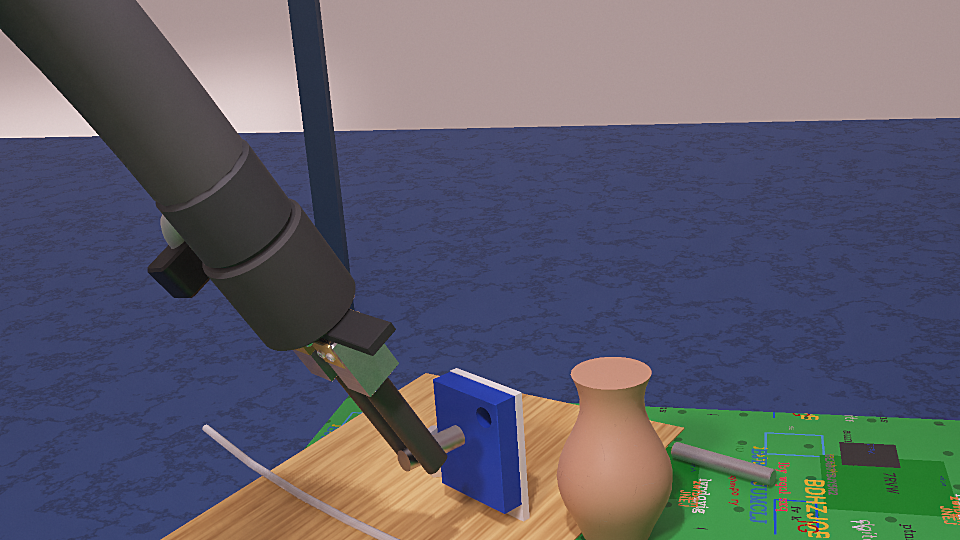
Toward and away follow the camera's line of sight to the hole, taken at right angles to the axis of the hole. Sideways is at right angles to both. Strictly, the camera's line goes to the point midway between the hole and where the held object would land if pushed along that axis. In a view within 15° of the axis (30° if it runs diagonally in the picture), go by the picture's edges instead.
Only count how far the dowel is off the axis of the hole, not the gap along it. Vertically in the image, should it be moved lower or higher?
Higher
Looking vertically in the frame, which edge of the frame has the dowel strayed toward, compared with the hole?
The bottom edge
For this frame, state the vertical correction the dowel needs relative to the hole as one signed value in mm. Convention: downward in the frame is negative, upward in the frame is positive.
+2.9 mm
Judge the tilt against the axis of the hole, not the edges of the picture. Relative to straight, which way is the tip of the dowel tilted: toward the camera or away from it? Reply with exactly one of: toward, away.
toward
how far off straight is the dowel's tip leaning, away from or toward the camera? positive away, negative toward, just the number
-3°
